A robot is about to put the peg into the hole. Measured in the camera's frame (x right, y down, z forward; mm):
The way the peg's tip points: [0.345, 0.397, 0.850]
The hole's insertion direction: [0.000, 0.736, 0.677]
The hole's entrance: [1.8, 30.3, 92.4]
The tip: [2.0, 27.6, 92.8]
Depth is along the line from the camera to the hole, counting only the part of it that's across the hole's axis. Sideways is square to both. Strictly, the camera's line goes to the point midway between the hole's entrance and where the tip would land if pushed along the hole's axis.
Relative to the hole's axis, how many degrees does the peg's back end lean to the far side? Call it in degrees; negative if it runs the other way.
-23
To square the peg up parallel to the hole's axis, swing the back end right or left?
right
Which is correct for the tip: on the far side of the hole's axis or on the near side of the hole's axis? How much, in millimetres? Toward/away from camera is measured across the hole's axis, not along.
2 mm to the far side
